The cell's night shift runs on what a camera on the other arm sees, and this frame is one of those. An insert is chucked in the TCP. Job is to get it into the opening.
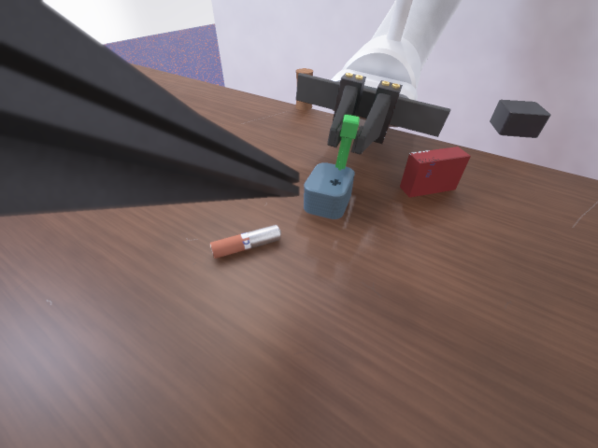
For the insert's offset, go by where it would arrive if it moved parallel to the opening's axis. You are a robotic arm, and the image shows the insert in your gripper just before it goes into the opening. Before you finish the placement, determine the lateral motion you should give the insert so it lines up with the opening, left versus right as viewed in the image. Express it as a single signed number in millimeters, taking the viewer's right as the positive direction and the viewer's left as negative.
-2.2 mm
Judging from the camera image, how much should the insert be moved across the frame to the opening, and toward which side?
2.2 mm toward the left
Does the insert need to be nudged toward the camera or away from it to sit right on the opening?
Toward it
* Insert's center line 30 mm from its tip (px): (349, 129)
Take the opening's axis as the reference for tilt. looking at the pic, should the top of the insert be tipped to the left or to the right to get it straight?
left
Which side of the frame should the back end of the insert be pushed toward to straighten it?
Left
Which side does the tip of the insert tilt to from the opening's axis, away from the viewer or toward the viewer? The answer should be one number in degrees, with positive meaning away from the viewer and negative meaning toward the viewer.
1
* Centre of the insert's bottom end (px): (340, 167)
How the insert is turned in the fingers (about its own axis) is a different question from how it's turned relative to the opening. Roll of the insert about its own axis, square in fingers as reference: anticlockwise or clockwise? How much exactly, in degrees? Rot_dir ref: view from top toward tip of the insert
Can't tell exactly from this view: somewhere between 4 deg anticlockwise and 46 deg anticlockwise. I'd look again from closer, or from another side.
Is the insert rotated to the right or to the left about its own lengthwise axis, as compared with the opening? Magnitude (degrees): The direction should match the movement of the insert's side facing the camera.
Can't tell exactly from this view: somewhere between 18 deg left and 24 deg right. A closer look or another angle would help.
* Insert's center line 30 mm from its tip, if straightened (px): (344, 128)
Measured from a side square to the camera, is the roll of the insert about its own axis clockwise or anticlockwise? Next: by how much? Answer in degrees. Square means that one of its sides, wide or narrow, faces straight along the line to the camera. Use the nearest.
Can't tell exactly from this view: somewhere between 4 deg clockwise and 37 deg anticlockwise. I'd look again from closer, or from another side.
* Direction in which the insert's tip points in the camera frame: [-0.10, 0.71, 0.70]
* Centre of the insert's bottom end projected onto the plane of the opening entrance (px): (339, 173)
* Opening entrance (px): (335, 182)
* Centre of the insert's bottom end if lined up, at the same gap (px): (335, 176)
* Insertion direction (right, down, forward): [0.00, 0.74, 0.68]
